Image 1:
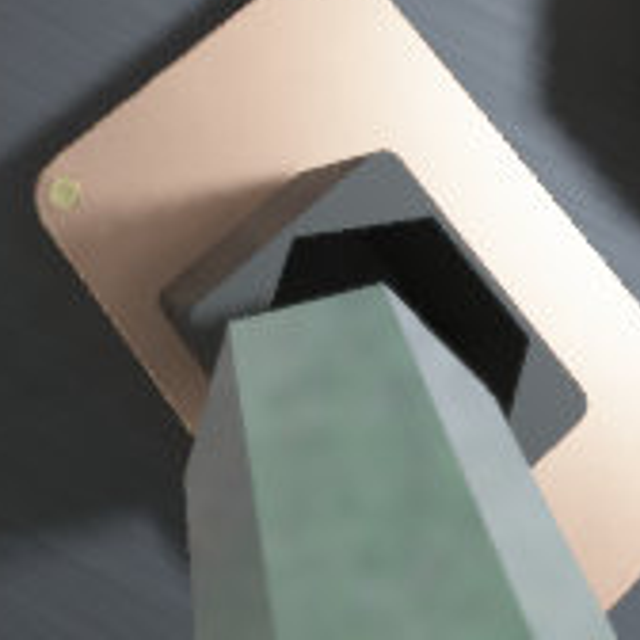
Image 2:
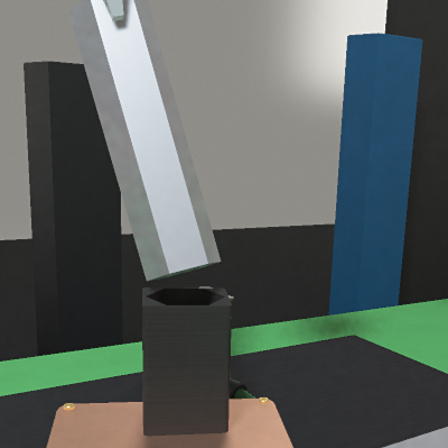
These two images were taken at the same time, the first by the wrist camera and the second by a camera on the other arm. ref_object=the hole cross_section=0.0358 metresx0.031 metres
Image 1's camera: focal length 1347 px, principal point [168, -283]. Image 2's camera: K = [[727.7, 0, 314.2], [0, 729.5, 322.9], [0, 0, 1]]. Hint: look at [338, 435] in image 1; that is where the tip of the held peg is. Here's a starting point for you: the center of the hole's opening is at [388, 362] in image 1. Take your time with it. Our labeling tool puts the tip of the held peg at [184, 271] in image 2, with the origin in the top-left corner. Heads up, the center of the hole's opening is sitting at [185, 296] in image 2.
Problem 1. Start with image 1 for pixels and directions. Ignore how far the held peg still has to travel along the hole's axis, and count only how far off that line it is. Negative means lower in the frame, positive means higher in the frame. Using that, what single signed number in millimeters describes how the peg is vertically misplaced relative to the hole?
-6.6 mm
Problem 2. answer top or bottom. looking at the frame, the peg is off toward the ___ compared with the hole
bottom
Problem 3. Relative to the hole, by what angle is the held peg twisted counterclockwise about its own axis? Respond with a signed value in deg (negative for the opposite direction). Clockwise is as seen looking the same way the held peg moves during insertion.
7
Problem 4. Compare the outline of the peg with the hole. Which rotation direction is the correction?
Clockwise
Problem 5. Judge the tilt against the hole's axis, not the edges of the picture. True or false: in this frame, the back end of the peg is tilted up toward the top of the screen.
False
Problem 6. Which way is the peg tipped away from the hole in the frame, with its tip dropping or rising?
rising
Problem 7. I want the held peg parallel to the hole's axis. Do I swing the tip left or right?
Left
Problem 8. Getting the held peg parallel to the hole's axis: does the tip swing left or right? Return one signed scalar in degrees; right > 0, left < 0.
-2
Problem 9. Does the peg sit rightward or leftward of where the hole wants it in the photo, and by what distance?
Leftward, 8.0 mm
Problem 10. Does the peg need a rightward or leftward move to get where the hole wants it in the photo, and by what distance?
Rightward, 8.0 mm
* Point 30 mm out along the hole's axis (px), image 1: [454, 389]
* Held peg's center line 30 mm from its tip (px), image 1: [389, 619]
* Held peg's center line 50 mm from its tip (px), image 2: [154, 165]
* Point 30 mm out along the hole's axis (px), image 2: [186, 230]
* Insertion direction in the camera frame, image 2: [-0.06, 0.96, 0.28]
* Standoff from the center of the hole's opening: 9.3 mm
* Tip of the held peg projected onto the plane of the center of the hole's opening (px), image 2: [184, 290]
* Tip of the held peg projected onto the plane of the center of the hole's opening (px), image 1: [324, 424]
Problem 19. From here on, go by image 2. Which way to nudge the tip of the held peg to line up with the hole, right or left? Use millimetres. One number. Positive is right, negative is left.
0.8
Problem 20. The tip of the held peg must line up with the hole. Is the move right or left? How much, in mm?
Right, 0.8 mm
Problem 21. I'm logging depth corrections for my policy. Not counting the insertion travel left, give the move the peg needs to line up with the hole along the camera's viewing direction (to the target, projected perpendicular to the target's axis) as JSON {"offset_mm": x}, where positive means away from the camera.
{"offset_mm": -10.3}
